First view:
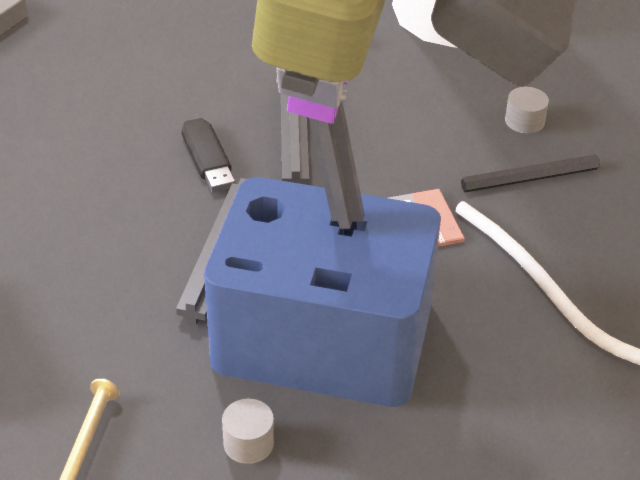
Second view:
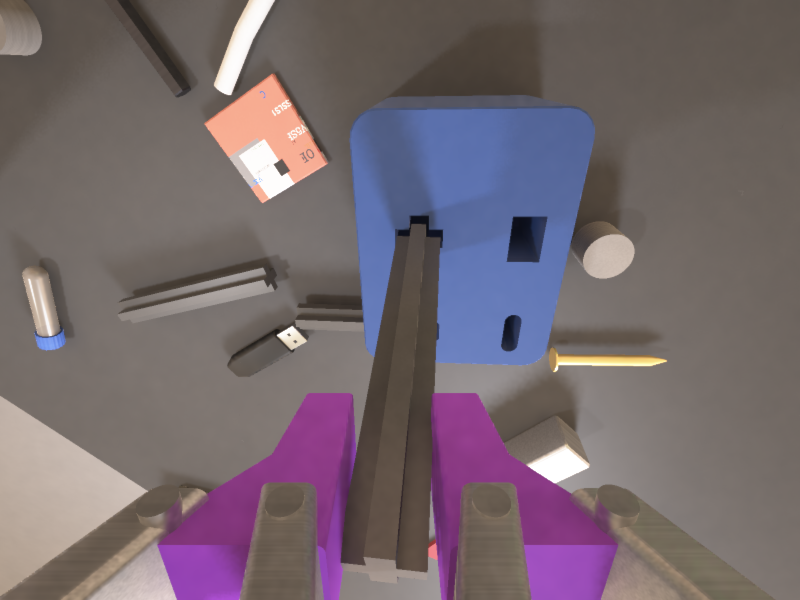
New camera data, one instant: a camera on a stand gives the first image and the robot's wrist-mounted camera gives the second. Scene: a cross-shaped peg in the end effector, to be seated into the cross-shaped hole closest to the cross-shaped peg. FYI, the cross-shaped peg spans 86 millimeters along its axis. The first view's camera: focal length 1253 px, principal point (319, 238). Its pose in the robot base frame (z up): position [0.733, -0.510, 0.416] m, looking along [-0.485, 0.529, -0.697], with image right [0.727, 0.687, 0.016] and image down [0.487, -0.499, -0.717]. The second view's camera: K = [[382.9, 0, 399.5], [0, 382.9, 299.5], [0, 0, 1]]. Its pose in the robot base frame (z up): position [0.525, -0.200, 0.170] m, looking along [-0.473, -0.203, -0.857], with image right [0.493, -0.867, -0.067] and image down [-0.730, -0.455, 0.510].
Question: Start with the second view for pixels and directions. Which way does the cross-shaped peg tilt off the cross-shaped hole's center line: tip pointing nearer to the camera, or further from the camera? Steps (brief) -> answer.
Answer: If it were straight, the cross-shaped peg would be seen about 22° from end-on
It's seen about 34° from end-on
Its tail end leans 34 - 22 = 12° further from the camera, so its tip points nearer to the camera
Answer: Nearer
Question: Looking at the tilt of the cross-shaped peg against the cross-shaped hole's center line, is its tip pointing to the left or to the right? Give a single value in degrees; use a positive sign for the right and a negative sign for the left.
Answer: 1
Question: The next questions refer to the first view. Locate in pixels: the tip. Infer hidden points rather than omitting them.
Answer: (348, 218)
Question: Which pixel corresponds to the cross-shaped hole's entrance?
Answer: (348, 223)
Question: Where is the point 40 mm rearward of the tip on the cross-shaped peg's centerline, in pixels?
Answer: (332, 140)
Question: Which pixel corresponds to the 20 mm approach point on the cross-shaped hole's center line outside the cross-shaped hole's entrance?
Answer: (349, 187)
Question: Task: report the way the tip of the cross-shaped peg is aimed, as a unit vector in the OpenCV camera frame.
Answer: [0.18, 0.76, 0.63]
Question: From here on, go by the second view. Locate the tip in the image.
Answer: (418, 242)
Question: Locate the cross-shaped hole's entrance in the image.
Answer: (418, 238)
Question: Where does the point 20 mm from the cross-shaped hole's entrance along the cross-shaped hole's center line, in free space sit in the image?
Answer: (417, 266)
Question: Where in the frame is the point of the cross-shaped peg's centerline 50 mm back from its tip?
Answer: (403, 373)
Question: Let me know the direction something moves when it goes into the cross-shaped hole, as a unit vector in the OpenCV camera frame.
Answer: [0.07, -0.51, 0.86]
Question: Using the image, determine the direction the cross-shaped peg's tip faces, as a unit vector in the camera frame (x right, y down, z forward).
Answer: [0.10, -0.67, 0.73]
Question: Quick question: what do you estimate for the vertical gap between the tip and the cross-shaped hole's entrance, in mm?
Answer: 3.1 mm
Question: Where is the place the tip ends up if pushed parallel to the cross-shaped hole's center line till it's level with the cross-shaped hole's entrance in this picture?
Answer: (418, 239)
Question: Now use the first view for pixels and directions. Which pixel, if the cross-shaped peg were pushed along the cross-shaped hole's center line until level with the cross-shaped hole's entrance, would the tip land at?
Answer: (348, 223)
